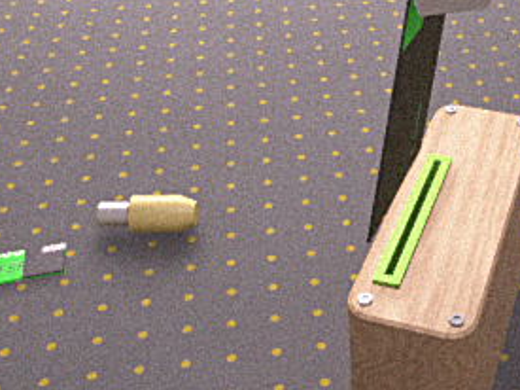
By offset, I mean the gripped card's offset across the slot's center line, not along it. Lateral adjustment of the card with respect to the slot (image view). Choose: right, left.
Right
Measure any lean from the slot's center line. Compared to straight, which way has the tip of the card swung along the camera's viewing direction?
Toward the camera
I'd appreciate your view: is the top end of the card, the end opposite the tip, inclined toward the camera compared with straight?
No
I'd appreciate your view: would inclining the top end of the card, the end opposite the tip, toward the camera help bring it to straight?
Yes
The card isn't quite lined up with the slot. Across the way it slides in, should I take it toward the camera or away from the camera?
away
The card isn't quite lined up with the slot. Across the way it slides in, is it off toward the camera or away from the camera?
toward
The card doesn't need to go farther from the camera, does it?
Yes, it does.
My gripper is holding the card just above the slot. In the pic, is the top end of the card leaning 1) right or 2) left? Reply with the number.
1
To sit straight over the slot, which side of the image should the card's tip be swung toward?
Right
